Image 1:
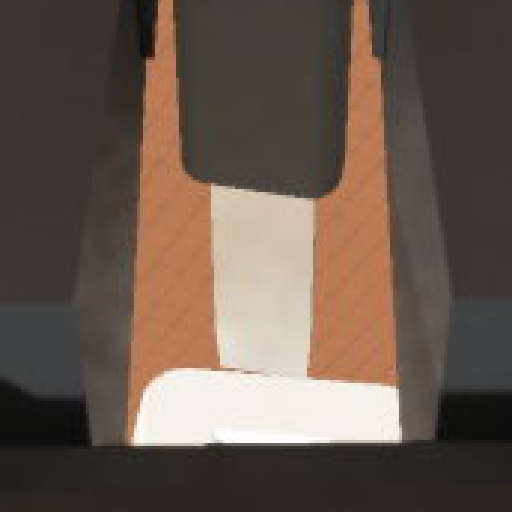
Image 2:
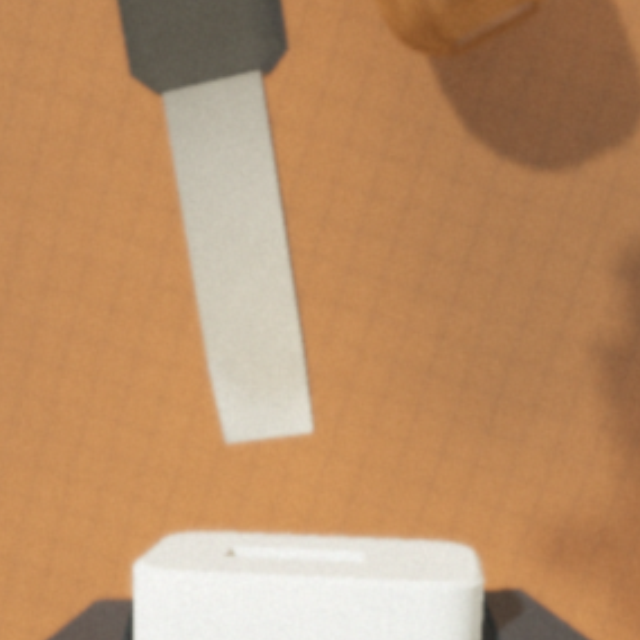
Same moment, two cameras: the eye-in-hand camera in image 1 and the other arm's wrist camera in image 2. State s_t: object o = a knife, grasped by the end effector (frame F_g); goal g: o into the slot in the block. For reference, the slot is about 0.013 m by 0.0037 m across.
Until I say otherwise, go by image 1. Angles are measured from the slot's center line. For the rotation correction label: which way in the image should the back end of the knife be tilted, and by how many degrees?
Right, 10°
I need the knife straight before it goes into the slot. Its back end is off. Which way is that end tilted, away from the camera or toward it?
Toward the camera.
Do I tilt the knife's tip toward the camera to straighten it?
Yes.
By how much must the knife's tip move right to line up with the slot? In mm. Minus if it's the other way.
4
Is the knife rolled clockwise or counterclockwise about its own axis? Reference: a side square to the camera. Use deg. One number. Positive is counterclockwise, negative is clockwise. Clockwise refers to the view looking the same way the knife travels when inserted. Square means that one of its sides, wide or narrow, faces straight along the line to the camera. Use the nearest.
-11
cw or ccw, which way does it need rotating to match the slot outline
ccw
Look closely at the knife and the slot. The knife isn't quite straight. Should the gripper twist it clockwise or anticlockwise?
anticlockwise
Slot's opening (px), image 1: [273, 454]
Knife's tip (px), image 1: [263, 371]
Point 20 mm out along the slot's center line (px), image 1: [306, 358]
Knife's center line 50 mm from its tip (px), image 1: [263, 70]
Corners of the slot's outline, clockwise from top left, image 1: [218, 435], [327, 443], [328, 473], [218, 465]
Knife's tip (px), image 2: [269, 437]
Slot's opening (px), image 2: [295, 554]
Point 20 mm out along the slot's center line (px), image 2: [298, 361]
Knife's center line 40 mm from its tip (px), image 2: [205, 37]
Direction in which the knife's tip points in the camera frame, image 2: [0.15, 0.97, 0.20]
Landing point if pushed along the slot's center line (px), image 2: [268, 546]
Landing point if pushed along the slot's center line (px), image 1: [246, 427]
